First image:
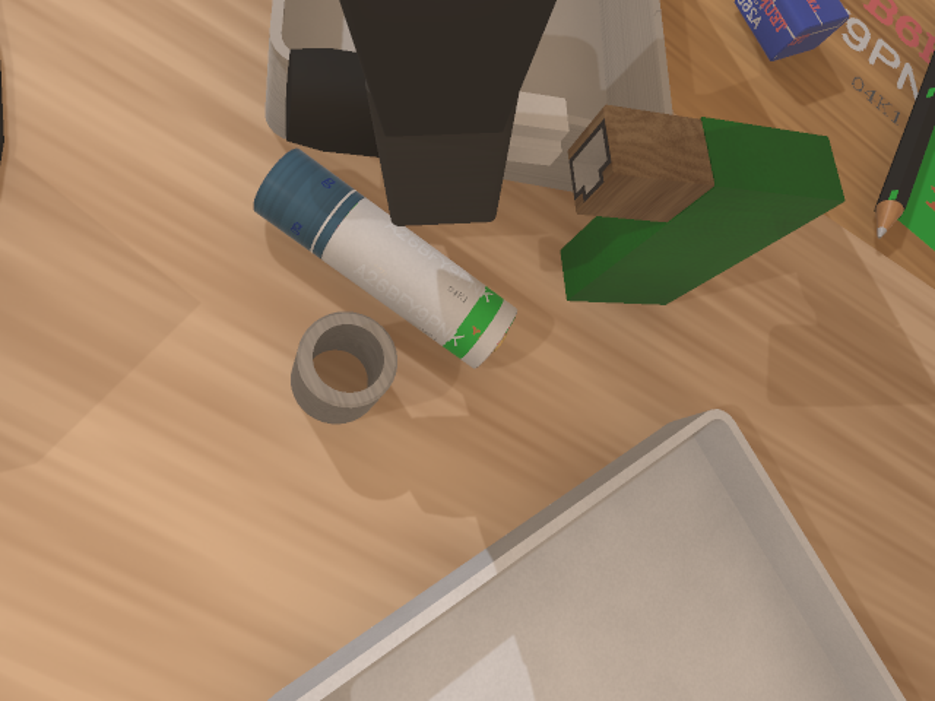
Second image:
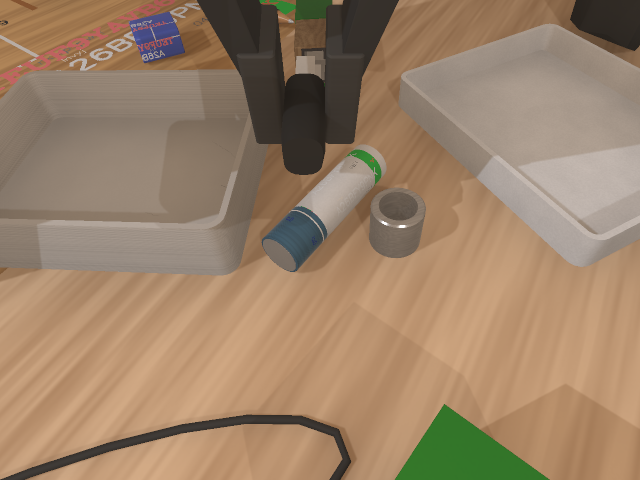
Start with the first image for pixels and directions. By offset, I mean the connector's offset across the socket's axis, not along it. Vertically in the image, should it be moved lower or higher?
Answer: Lower
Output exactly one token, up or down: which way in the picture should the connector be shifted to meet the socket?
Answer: down
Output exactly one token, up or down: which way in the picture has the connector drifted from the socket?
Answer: up
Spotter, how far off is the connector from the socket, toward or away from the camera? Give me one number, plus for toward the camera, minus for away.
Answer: +1.1 mm
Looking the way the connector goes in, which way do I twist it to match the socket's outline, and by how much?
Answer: Counterclockwise, 3°
